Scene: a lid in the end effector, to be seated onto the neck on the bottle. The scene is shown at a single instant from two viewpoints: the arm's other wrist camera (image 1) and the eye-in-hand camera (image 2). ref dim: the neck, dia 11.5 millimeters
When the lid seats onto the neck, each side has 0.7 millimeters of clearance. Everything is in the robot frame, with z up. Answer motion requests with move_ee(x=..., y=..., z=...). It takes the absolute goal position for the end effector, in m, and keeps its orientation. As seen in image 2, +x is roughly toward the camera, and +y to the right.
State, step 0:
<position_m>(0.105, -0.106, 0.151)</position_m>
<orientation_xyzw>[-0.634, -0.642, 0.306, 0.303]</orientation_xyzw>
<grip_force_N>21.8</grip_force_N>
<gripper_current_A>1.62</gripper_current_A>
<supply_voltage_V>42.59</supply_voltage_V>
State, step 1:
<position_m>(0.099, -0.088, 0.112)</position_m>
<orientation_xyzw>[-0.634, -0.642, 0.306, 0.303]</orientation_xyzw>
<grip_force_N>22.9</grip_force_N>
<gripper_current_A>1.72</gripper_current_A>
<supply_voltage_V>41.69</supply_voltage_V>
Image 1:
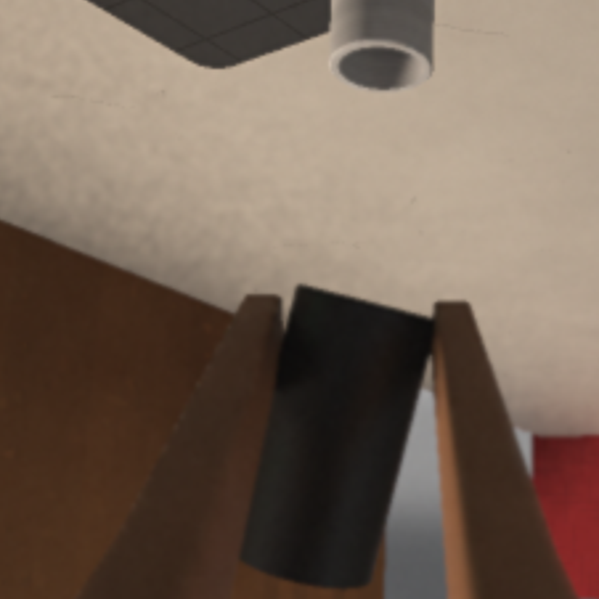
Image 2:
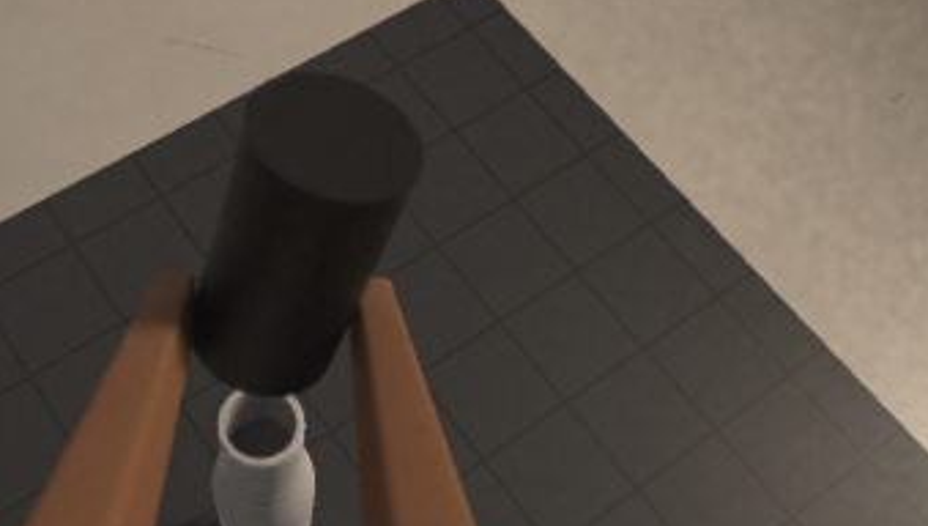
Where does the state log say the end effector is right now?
(0.099, -0.088, 0.112)
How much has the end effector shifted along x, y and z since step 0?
(-0.006, 0.018, -0.039)
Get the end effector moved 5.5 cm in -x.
move_ee(x=0.044, y=-0.088, z=0.112)
